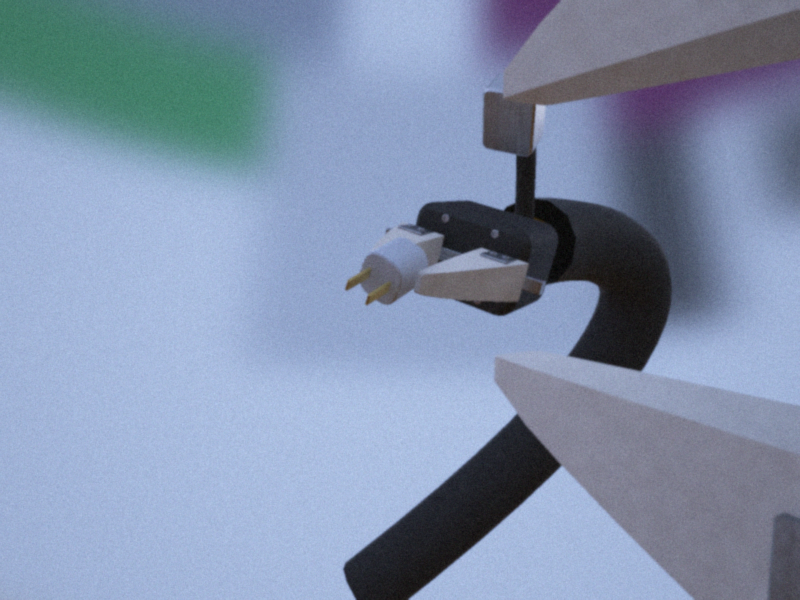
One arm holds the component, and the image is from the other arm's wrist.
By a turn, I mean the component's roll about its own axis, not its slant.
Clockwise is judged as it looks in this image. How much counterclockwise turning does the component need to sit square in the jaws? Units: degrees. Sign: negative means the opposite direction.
+15.5
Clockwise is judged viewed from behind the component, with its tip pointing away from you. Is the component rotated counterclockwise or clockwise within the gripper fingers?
counterclockwise
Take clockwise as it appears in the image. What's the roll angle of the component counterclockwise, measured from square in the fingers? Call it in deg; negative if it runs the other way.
-15.5
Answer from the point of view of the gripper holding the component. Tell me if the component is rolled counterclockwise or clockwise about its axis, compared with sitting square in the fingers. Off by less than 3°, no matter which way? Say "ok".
counterclockwise
